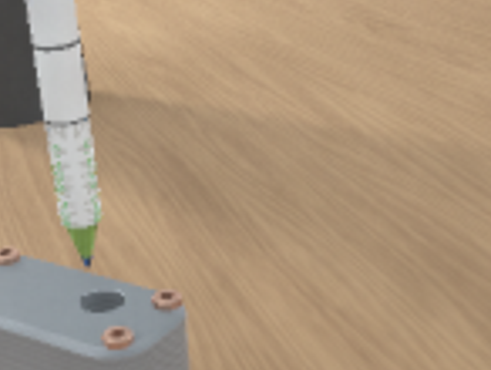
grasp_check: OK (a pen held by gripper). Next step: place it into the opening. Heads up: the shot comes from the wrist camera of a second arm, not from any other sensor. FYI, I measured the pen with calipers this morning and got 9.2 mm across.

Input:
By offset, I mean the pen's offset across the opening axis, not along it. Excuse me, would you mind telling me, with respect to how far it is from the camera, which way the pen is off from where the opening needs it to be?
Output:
Too far from the camera
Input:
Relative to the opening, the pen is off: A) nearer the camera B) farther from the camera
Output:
B
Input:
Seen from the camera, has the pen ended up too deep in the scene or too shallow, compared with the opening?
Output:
Too deep
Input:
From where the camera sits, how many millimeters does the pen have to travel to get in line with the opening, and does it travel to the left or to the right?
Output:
2 mm, to the right
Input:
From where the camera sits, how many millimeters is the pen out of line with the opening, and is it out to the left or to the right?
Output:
2 mm, to the left
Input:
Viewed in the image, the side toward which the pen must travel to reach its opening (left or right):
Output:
Right
